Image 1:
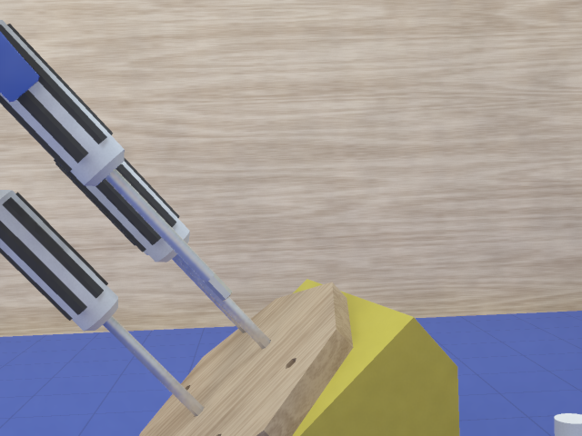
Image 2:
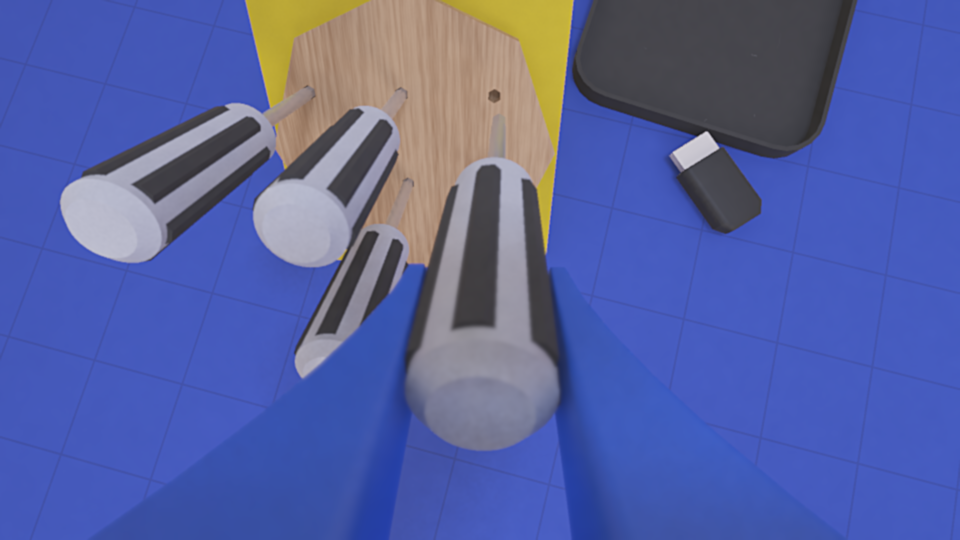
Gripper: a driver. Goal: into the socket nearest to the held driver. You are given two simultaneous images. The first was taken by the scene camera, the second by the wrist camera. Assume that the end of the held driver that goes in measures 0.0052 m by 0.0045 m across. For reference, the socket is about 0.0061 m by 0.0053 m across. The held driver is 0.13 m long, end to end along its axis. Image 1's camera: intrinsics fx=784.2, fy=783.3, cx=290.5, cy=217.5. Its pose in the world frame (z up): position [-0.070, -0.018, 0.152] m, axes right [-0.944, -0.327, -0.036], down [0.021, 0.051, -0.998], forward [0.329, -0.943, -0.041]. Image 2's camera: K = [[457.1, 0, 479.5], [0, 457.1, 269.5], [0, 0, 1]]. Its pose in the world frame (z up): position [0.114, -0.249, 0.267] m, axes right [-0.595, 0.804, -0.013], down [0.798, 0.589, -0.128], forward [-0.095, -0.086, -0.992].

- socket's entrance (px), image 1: [290, 363]
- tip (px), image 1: [227, 296]
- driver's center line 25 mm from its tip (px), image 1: [182, 249]
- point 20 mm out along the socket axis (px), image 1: [257, 327]
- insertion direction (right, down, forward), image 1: [0.65, 0.73, 0.21]
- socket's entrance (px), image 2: [494, 96]
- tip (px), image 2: [499, 120]
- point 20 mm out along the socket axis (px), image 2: [494, 108]
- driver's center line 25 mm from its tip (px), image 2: [497, 142]
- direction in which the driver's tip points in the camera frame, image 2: [0.05, -0.55, 0.83]
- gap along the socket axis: 37 mm
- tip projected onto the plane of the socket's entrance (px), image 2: [498, 96]
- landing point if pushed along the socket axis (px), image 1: [292, 364]
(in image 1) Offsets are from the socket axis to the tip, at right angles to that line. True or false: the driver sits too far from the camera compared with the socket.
False
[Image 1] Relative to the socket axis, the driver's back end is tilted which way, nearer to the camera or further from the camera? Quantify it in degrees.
further, 1°
